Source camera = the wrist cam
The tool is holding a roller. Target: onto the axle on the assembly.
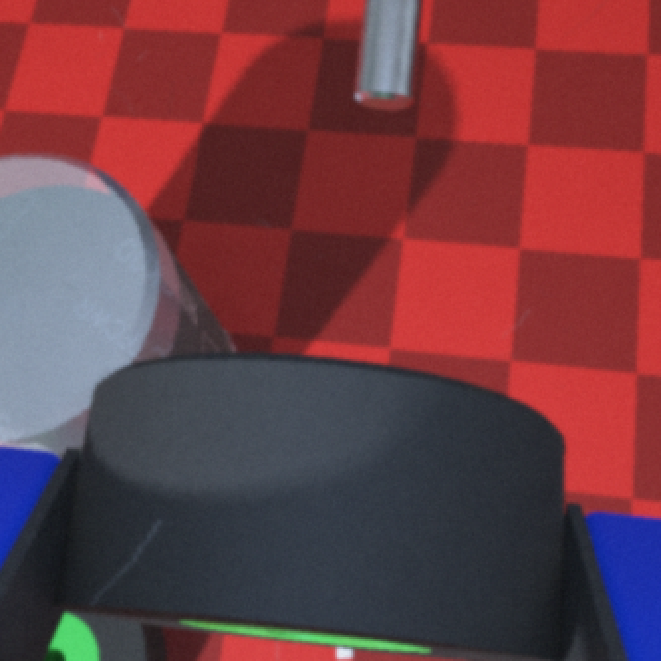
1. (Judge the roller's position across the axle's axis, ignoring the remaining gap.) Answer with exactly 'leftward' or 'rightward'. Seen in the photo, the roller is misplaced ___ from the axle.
leftward
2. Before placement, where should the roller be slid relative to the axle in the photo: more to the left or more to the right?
It should be slid more to the right.
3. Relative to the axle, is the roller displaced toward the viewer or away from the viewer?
Toward the viewer
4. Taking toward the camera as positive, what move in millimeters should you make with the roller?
-11.0 mm
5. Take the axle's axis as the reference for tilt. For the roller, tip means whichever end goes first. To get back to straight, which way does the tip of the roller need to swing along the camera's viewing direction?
Toward the camera
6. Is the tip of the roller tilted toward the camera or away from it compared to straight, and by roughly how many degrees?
Away from the camera, 17°
